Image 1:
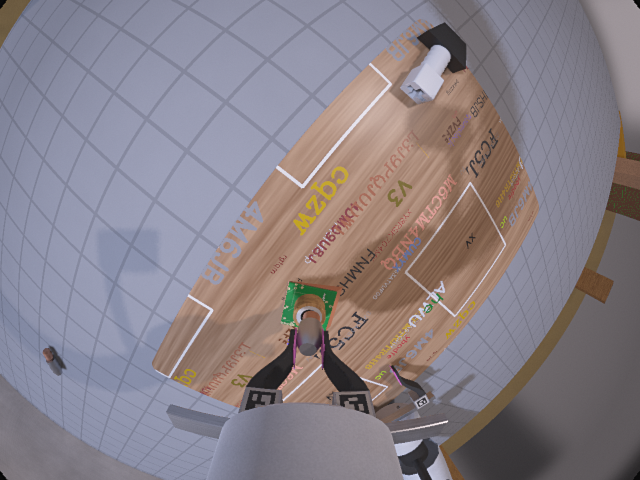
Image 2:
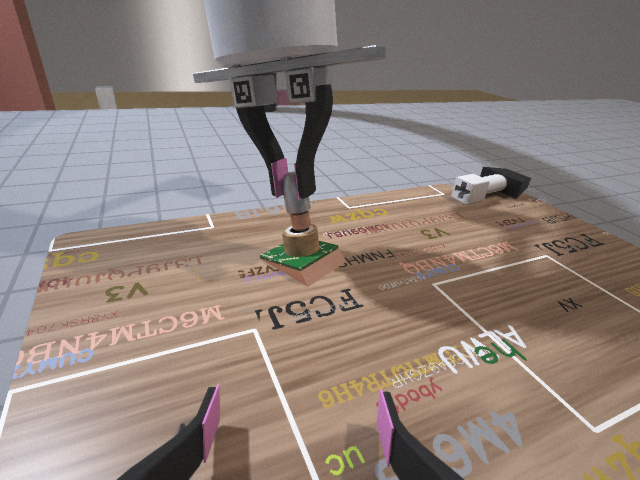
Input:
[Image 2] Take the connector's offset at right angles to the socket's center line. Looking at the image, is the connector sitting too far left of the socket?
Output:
No
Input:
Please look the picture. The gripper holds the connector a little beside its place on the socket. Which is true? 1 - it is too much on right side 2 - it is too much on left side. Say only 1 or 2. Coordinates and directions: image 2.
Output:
1
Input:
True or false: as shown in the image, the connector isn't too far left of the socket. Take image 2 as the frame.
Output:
True
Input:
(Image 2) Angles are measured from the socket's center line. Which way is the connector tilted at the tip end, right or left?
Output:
Right
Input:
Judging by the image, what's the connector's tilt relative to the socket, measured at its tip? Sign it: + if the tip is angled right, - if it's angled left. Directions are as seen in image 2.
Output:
3°
